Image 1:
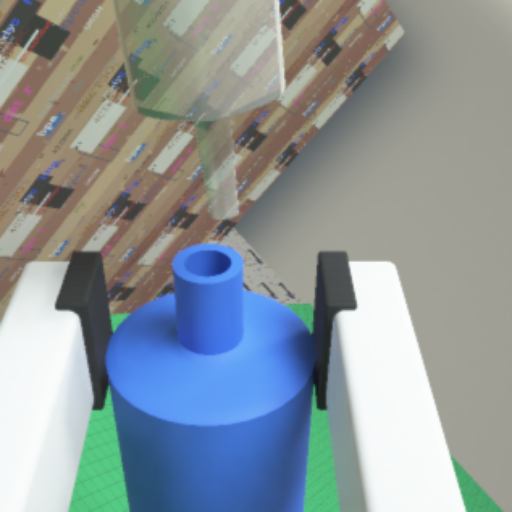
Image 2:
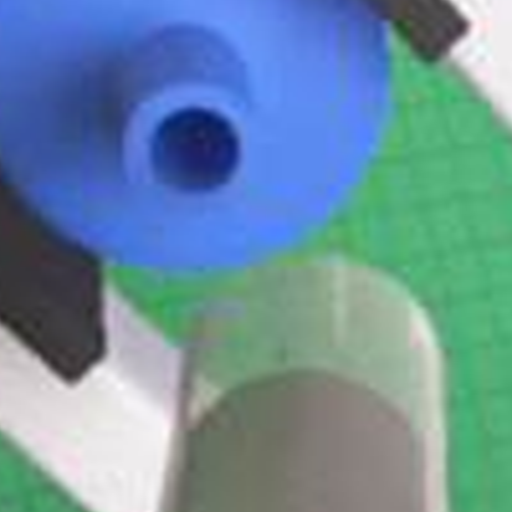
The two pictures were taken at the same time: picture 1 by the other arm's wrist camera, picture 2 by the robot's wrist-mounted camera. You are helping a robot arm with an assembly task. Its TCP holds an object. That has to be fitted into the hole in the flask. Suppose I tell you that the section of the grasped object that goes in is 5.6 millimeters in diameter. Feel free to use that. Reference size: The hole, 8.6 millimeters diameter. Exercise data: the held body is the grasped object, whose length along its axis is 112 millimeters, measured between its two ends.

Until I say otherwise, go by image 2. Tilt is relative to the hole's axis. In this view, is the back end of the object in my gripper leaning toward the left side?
Yes
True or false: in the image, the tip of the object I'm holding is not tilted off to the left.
True
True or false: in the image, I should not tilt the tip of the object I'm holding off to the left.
False
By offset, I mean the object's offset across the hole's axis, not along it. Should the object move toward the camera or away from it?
toward
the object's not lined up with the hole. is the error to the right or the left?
to the right
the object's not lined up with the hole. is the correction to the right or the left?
to the left
